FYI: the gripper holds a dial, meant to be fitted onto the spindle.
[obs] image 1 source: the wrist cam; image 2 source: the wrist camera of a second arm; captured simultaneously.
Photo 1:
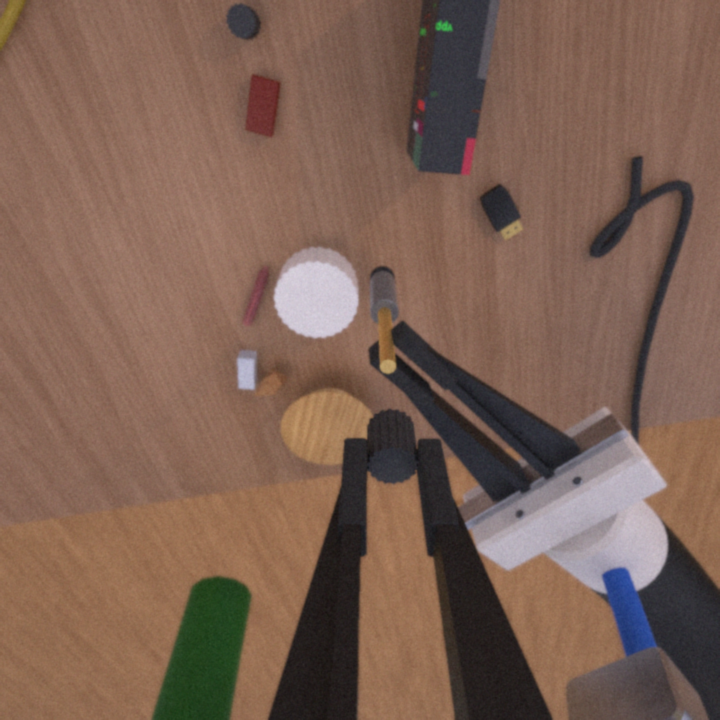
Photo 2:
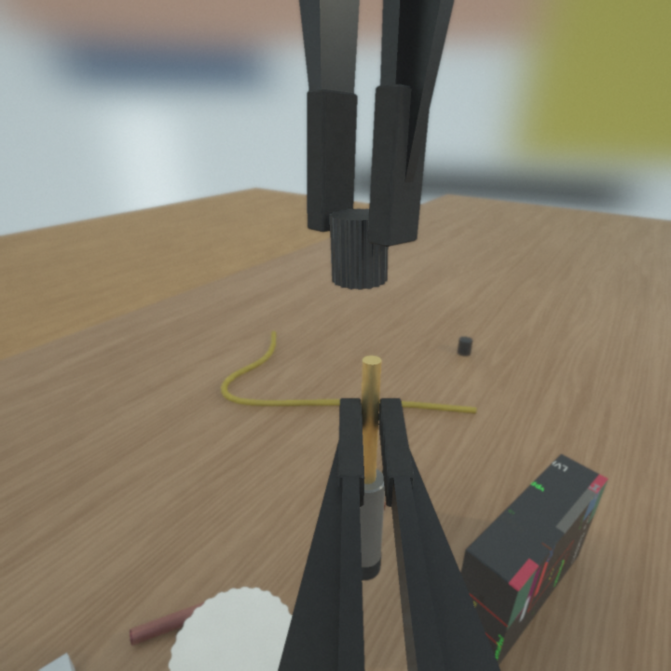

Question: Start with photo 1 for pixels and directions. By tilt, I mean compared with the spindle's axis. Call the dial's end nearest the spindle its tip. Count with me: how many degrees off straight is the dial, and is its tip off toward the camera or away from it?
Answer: 2 degrees, toward the camera.
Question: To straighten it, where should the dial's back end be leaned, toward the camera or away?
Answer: It should be leaned toward the camera.
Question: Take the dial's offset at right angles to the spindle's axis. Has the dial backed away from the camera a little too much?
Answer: Yes
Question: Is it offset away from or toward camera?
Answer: Away
